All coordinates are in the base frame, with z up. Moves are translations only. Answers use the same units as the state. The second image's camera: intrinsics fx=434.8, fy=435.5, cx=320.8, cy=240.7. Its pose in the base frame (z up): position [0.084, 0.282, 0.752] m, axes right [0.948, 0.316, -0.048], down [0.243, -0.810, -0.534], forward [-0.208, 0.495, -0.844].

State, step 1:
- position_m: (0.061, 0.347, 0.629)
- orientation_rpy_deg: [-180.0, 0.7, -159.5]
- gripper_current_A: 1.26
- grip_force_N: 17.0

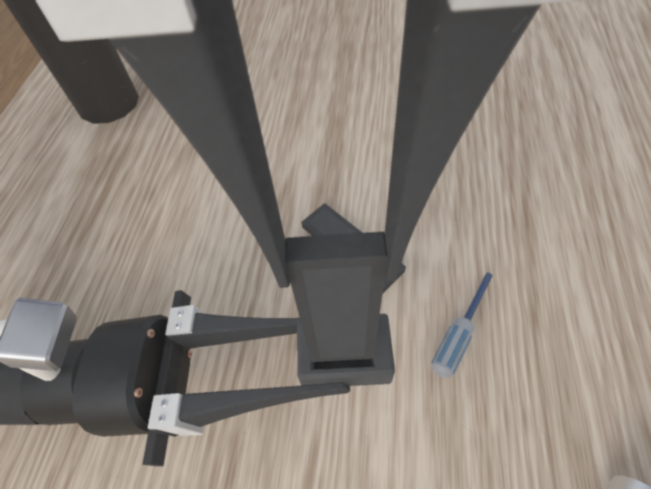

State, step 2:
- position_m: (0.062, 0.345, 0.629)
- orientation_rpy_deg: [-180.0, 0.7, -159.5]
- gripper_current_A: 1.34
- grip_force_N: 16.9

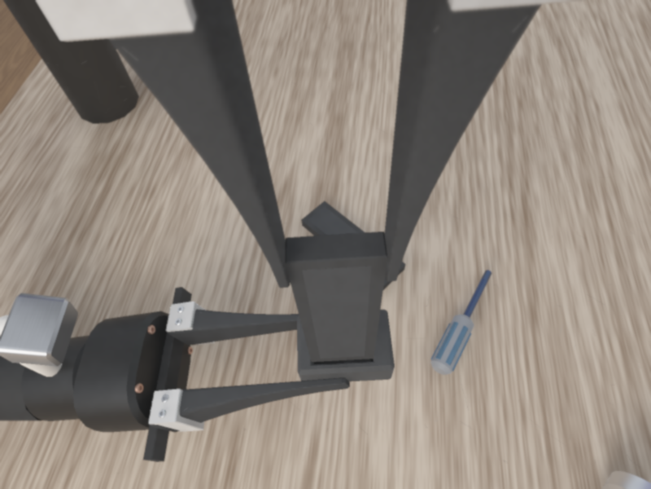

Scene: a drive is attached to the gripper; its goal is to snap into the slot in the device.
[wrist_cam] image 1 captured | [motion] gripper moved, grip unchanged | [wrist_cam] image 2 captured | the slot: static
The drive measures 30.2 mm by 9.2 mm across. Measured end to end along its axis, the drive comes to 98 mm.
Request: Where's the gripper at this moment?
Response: (0.062, 0.345, 0.629)

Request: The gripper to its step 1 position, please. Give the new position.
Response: (0.061, 0.347, 0.629)
